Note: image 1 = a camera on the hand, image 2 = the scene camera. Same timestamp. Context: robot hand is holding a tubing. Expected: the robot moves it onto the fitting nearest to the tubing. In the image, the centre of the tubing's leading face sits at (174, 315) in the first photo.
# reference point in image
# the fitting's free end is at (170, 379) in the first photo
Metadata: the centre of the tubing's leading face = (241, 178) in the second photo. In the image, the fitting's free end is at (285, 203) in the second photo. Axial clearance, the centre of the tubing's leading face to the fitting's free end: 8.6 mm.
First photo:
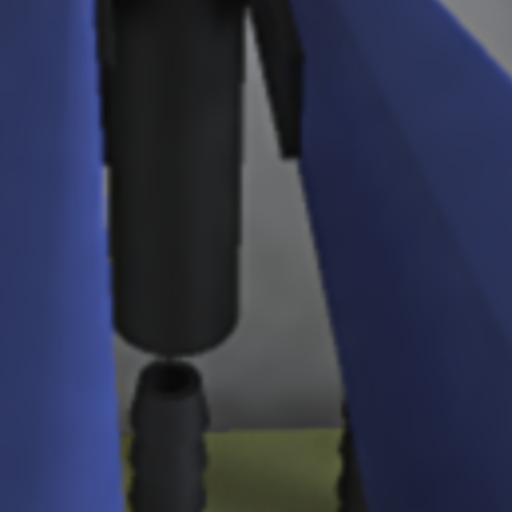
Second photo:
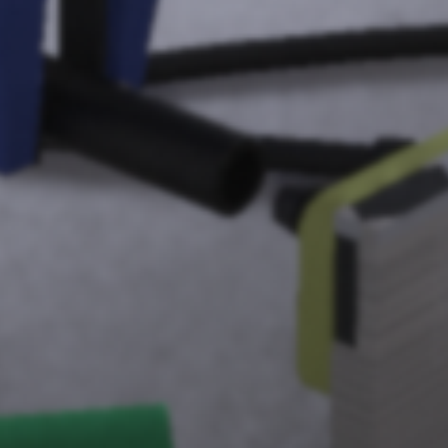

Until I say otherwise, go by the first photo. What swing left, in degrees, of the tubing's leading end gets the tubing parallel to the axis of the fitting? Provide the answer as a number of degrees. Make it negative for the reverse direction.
1
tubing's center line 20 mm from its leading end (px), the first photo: (175, 139)
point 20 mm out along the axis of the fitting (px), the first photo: (174, 206)
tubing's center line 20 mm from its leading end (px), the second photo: (139, 135)
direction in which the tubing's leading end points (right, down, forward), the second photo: [0.82, 0.27, -0.51]
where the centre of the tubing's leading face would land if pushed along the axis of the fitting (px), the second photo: (286, 195)
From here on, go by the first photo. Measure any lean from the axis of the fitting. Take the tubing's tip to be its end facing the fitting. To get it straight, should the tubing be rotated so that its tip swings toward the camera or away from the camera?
Toward the camera
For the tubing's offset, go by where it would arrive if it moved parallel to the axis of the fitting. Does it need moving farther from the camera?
Yes.
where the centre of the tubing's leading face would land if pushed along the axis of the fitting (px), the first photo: (172, 388)
